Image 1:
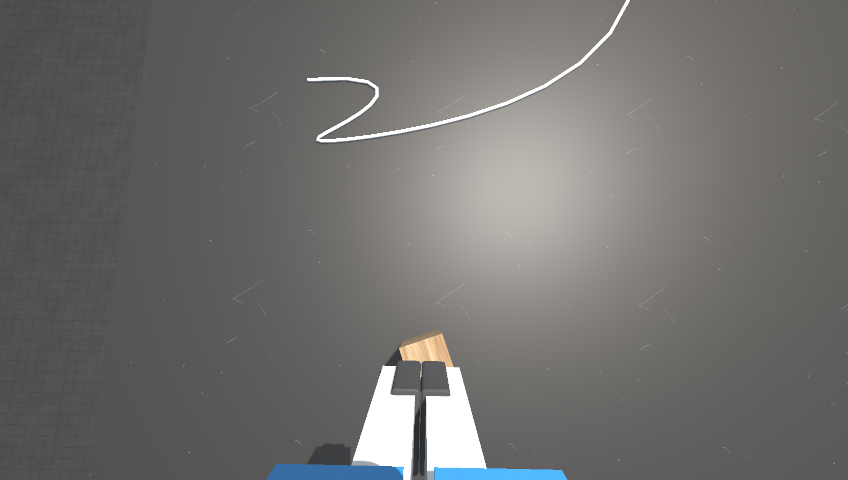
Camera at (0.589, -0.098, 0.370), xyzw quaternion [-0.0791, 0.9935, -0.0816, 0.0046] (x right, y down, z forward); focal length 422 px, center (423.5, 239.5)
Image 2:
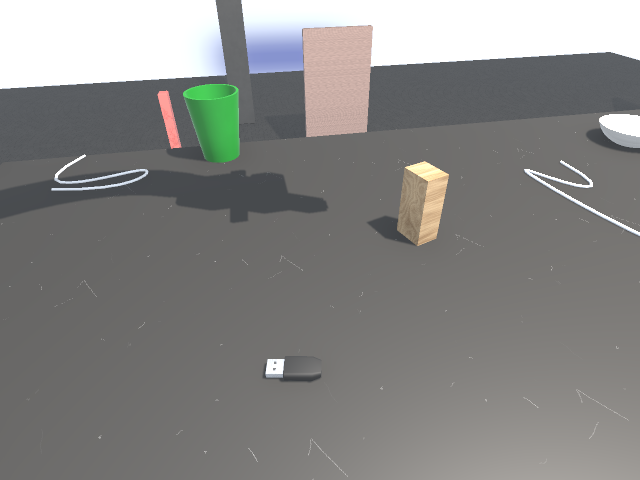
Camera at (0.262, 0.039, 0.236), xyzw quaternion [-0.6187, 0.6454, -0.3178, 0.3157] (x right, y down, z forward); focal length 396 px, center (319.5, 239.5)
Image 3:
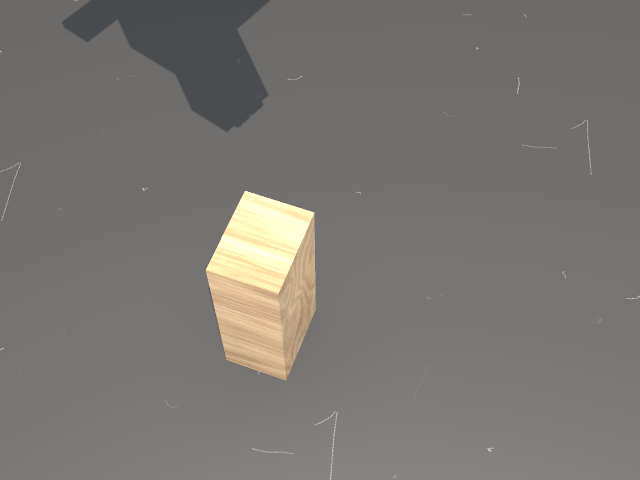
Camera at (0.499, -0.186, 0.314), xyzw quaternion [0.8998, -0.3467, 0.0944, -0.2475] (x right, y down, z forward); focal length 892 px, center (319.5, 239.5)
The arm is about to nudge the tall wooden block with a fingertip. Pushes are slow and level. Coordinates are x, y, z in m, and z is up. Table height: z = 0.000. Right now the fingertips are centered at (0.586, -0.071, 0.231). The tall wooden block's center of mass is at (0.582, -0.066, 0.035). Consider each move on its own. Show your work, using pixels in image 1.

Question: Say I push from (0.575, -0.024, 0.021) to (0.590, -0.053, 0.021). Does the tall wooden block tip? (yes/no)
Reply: Center of mass: (425, 352)
Path: (425, 405) to (412, 365)
The push is 0.021 m up, and the edge of the base is 0.014 m past the center of mass.
Tipping takes table friction over about 0.7, and most tables have less.
Answer: no

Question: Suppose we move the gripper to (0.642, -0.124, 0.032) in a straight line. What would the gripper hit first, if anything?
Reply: Path of the gripper's tip: (420, 395) to (363, 266)
Height above the table: 0.231 m to 0.032 m
Nothing is in the way.
Answer: Nothing

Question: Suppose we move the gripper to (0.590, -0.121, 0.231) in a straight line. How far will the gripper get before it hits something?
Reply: Path of the gripper's tip: (420, 395) to (430, 240)
Height above the table: 0.231 m to 0.231 m
Nothing is in the way.
Answer: All the way
